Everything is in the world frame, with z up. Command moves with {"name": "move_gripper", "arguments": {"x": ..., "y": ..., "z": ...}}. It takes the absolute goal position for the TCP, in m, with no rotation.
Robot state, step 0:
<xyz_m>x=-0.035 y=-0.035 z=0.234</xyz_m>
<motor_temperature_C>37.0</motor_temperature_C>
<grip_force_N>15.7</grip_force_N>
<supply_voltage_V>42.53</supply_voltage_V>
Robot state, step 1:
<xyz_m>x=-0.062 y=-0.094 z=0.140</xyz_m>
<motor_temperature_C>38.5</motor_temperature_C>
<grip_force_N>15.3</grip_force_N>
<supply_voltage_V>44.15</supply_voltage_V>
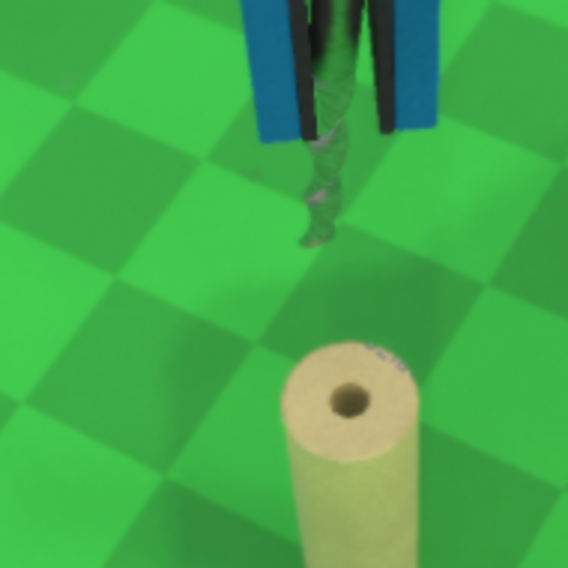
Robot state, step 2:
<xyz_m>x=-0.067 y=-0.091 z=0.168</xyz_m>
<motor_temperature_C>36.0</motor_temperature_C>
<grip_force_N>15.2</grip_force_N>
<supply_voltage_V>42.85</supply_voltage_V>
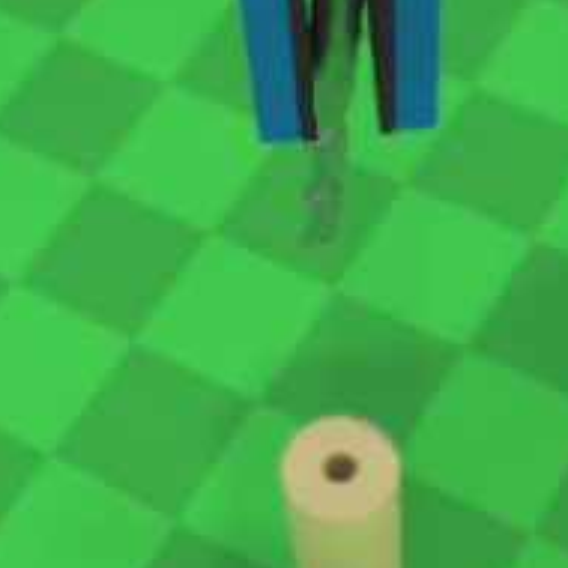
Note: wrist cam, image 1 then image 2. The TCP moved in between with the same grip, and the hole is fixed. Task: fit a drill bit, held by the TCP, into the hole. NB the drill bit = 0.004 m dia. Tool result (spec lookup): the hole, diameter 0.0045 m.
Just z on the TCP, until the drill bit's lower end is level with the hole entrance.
{"name": "move_gripper", "arguments": {"x": -0.067, "y": -0.091, "z": 0.113}}
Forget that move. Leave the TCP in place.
{"name": "move_gripper", "arguments": {"x": -0.067, "y": -0.091, "z": 0.168}}
